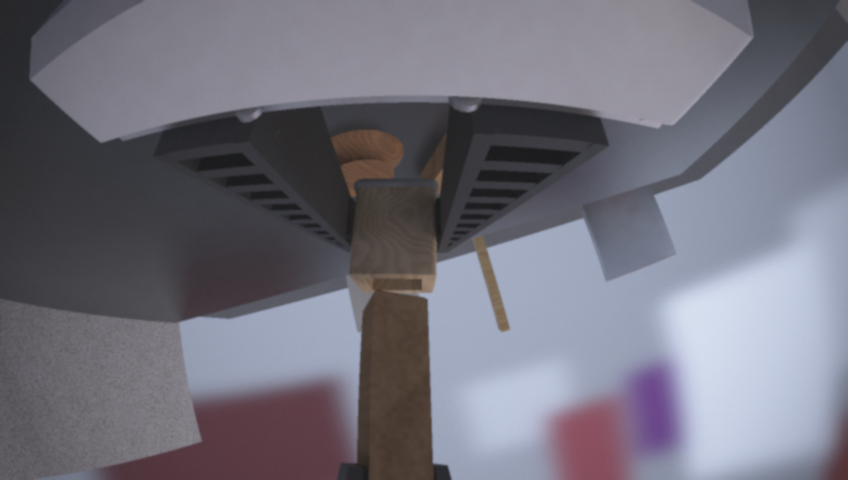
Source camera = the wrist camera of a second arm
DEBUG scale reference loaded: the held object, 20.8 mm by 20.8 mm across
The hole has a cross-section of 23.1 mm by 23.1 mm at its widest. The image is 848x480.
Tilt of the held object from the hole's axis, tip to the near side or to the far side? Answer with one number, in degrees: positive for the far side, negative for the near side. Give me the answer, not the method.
+15
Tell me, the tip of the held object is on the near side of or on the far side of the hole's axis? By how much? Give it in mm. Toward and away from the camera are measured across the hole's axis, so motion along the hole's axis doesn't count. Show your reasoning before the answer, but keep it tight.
Tip at (393, 303), hole at (395, 285)
Gap along the axis ≈ 9.4 mm
Pushed straight in, it lands at (394, 280)
Its miss has a component of 4.8 px to the near side
Scale that way ≈ 0.54 px/mm
Offset = 4.8 / 0.54 = 8.9 mm
Answer: near side, 8.9 mm
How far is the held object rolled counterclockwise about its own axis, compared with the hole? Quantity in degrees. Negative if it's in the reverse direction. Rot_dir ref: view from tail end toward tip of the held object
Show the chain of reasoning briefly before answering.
Across its tip, its midline runs from (371, 299) to (415, 306)
Matched to the hole, that would run from (370, 303) to (416, 302)
So it's rolled about 21° clockwise
Answer: -21
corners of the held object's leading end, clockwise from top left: (377, 289), (423, 297), (407, 314), (366, 308)
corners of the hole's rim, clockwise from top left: (364, 278), (422, 278), (421, 290), (372, 290)
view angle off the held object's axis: 66°
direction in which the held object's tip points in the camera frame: [-0.02, -0.82, 0.58]
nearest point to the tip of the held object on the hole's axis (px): (394, 306)
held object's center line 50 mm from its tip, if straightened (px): (392, 427)
